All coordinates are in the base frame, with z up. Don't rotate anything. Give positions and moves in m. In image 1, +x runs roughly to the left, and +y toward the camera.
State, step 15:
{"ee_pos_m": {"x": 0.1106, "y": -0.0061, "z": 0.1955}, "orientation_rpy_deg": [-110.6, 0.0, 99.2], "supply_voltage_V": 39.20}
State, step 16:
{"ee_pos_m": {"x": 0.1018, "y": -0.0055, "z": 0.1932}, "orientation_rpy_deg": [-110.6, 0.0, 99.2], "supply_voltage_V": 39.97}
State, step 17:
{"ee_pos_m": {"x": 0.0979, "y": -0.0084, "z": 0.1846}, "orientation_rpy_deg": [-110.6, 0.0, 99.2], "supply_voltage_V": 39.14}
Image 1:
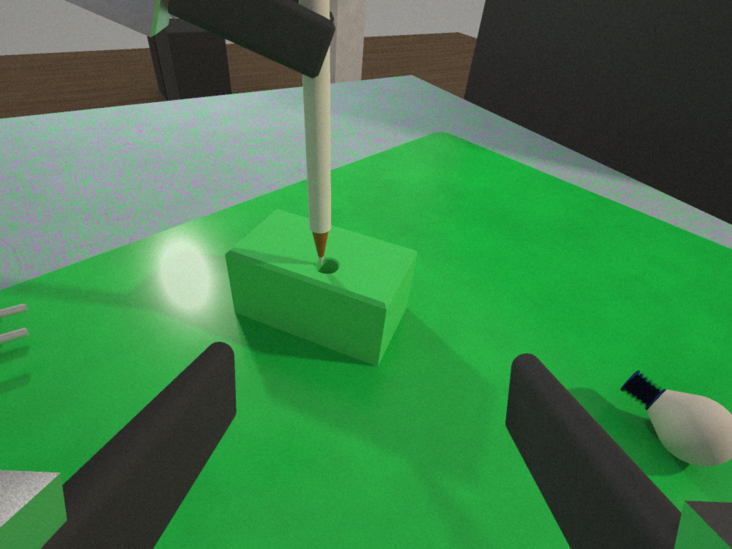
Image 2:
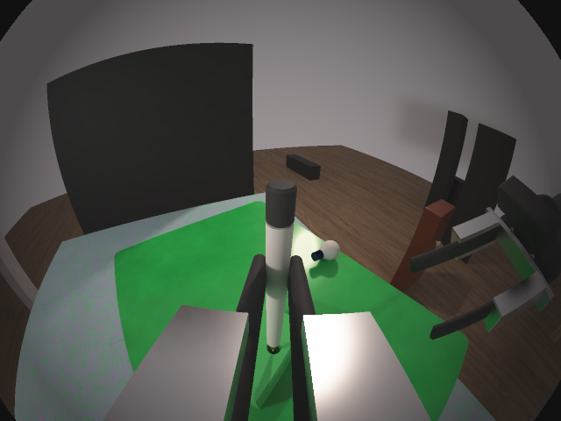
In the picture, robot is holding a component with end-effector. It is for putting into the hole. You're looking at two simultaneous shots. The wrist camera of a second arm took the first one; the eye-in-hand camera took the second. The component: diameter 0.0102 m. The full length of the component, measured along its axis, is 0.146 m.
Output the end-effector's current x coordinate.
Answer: 0.0979 m
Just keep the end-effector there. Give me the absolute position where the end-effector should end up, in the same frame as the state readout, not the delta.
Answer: {"x": 0.0979, "y": -0.0084, "z": 0.1846}
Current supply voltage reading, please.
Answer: 39.14 V
